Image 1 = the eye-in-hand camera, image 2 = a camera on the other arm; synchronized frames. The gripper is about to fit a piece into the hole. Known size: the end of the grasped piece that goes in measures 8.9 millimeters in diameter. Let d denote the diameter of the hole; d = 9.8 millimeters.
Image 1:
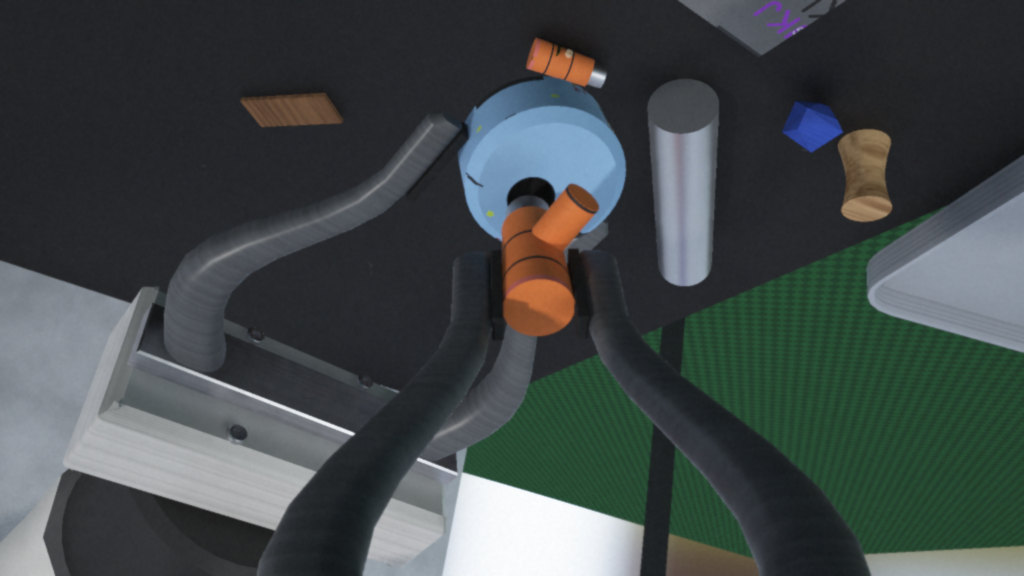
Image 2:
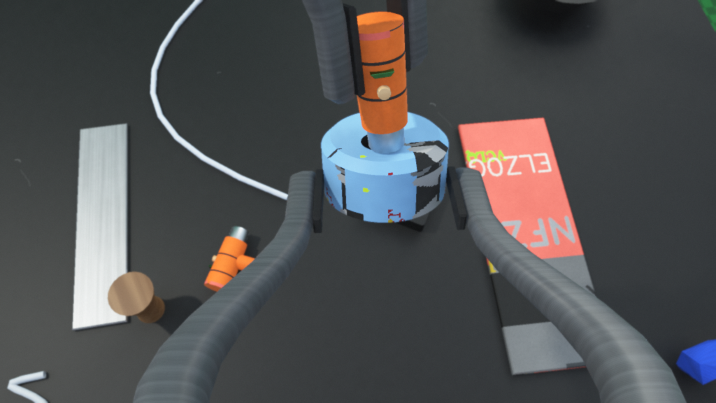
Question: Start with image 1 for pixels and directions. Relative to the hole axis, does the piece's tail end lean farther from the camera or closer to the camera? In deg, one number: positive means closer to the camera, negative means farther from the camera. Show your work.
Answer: Tip at (527, 213)
30 mm back along its center line: (538, 307)
If it were straight, that would be at (556, 308)
The difference has a component of 6.0 px closer to the camera
At about 4.43 px/mm, that's 6.0 / 4.43 = 1.4 mm
Its tail end leans asin(1.4 / 30) = 3° that way, so its tip points farther from the camera
Answer: 3
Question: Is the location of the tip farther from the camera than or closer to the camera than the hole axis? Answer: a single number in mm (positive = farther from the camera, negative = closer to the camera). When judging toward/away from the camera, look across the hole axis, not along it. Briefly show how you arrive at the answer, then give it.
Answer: Image 1: tip at (527, 213), hole at (531, 198)
Image 2: tip at (386, 144), hole at (380, 141)
Let g be the gap along the axis, d the offset away from image 1's camera, and s the offset to the right in image 1
s ≈ -1.5 mm
In image 1 it looks 2.7 mm out along the axis: 0.55 g + 0.84 d + 0.01 s = 2.7
In image 2 it looks -0.7 mm out along the axis: 0.88 g - 0.26 d + 0.4 s = -0.7
Solving: g = 0.7 mm, d = 2.8 mm
Answer: 2.8
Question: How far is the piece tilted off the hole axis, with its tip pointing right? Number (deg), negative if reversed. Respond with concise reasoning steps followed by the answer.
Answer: Tip at (527, 213)
30 mm back along its center line: (538, 307)
If it were straight, that would be at (556, 308)
The difference has a component of 16.8 px left
At about 5.87 px/mm, that's 16.8 / 5.87 = 2.9 mm
Its tail end leans asin(2.9 / 30) = 6° that way, so its tip points right
Answer: 6
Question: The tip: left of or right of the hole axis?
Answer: left
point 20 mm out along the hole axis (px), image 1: (549, 257)
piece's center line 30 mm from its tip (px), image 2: (374, 24)
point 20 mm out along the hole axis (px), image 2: (380, 63)
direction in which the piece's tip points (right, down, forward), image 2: [0.12, 0.79, 0.60]
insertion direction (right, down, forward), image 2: [0.02, 0.83, 0.56]
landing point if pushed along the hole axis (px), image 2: (386, 146)
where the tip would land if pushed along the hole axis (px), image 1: (527, 211)
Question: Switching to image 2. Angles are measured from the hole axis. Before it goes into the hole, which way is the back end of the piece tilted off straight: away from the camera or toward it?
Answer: The back end is tilted 3° toward the camera.
